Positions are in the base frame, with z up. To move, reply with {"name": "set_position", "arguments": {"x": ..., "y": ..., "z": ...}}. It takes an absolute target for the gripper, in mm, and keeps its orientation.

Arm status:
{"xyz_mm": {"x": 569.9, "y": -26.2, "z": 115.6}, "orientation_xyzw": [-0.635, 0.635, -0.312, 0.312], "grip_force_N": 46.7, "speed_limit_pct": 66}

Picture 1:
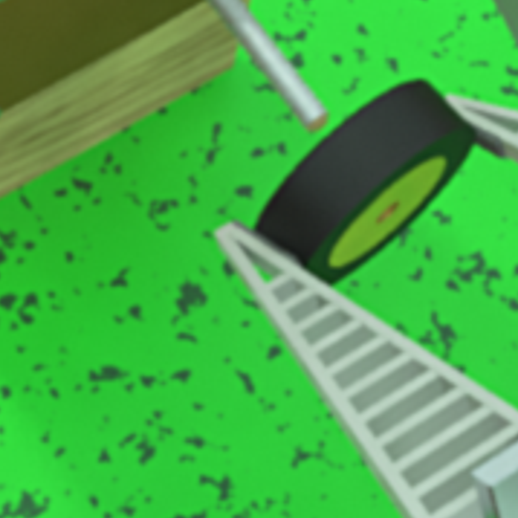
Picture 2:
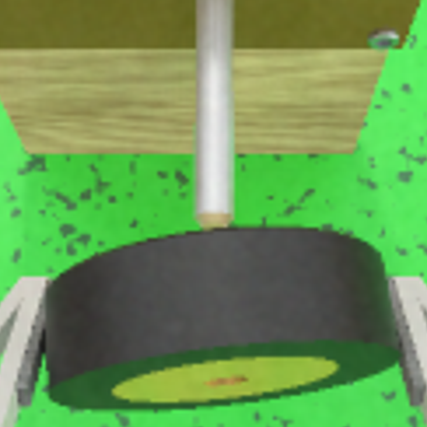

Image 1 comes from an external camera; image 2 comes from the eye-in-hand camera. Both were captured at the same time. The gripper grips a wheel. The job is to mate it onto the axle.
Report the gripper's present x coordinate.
569.9 mm
